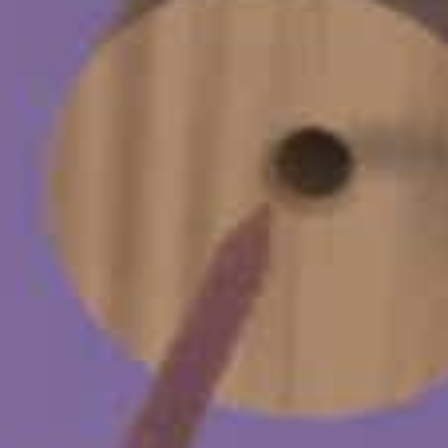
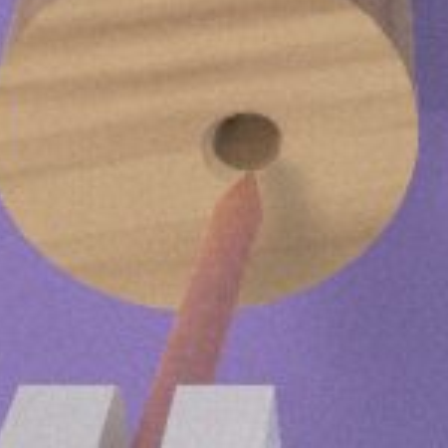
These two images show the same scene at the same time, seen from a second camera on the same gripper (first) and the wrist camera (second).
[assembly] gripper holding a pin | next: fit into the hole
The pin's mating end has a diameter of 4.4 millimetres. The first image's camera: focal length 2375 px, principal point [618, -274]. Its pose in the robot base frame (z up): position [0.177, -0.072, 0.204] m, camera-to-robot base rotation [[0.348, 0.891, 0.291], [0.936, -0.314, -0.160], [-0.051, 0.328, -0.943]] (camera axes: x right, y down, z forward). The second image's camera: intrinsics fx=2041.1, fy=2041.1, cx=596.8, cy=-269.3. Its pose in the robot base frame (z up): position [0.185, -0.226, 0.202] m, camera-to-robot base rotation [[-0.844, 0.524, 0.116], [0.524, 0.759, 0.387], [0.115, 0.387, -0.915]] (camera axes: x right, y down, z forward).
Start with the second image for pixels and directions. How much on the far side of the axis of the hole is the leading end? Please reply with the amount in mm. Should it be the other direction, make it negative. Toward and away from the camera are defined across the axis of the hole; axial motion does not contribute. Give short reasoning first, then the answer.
The second image: leading end at [250, 174], hole at [247, 148]
The first image: leading end at [268, 204], hole at [312, 169]
Let g be the gap along the axis, d the offset away from the second image's camera, and s the offset to the right in the second image
s ≈ 0.5 mm
In the second image it looks 2.3 mm out along the axis: 0.56 g + 0.83 d = 2.3
In the first image it looks -2.4 mm across the axis (right is positive): 1.0 d - 0.01 s = -2.4
Solving: g = 7.7 mm, d = -2.4 mm
Answer: -2.4
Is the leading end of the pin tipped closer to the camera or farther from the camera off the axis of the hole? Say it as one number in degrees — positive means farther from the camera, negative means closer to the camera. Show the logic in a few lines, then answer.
Leading end at [250, 174]
30 mm back along its center line: [185, 376]
If it were straight, that would be at [235, 398]
The difference has a component of 18.4 px closer to the camera
At about 10.26 px/mm, that's 18.4 / 10.26 = 1.8 mm
Its rear end leans asin(1.8 / 30) = 3° that way, so its leading end points farther from the camera
Answer: 3
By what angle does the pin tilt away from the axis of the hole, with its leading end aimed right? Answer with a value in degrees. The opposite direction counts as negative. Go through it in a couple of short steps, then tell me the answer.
Leading end at [250, 174]
30 mm back along its center line: [185, 376]
If it were straight, that would be at [235, 398]
The difference has a component of 51.6 px left
At about 13.0 px/mm, that's 51.6 / 13.0 = 4.0 mm
Its rear end leans asin(4.0 / 30) = 8° that way, so its leading end points right
Answer: 8
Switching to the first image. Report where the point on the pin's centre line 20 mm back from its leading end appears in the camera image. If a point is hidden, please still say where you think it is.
[188, 375]
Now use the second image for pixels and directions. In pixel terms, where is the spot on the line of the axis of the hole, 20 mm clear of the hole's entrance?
[237, 280]
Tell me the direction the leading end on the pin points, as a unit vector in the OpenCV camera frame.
[0.01, -0.32, 0.95]
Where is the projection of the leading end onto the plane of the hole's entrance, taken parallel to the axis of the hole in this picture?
[254, 127]
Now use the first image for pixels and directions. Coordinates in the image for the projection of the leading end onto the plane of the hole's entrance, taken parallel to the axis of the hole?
[286, 155]
